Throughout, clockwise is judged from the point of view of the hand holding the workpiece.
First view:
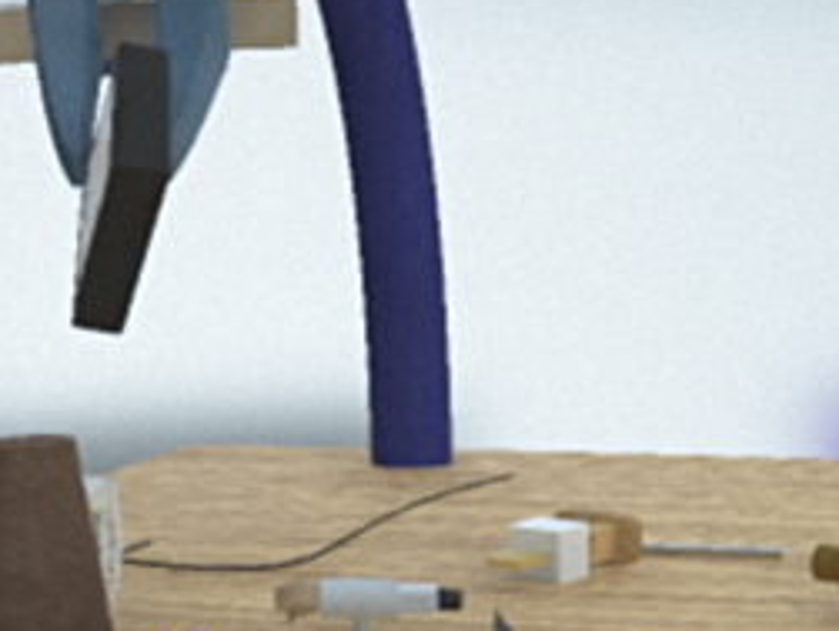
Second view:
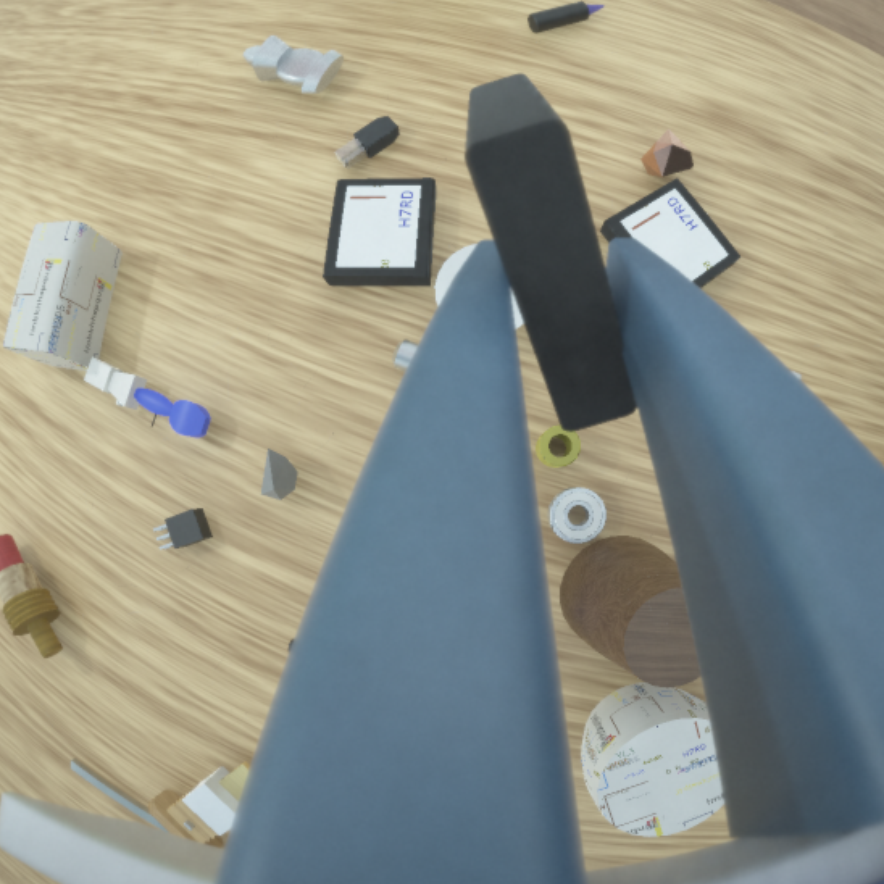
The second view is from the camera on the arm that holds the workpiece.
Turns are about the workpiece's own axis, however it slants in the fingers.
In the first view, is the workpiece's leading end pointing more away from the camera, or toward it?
Toward
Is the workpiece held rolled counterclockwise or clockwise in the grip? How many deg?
Counterclockwise, 17.4°
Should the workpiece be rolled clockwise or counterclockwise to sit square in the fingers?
Clockwise
